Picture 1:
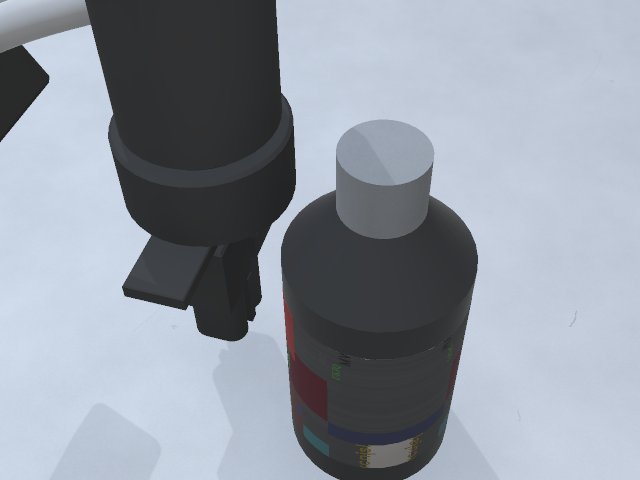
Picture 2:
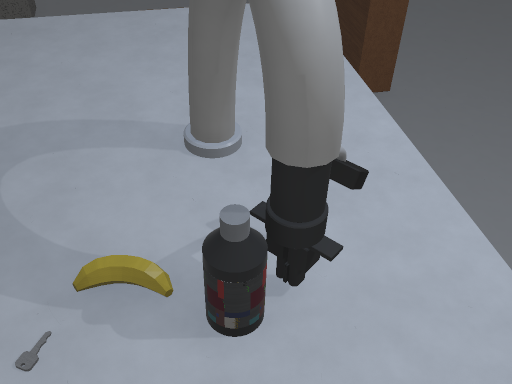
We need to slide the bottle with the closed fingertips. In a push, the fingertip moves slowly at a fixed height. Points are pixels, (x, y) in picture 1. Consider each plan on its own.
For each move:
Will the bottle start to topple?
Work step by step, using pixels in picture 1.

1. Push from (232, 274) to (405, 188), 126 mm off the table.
Center of mass: (374, 328)
The push is 126 mm up, and the edge of the base is 32 mm past the center of mass.
Tipping takes table friction over about 0.3, and most tables have more.
Answer: Yes.

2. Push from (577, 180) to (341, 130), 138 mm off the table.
Center of mass: (374, 328)
The push is 138 mm up, and the edge of the base is 32 mm past the center of mass.
Tipping takes table friction over about 0.2, and most tables have more.
Answer: Yes.
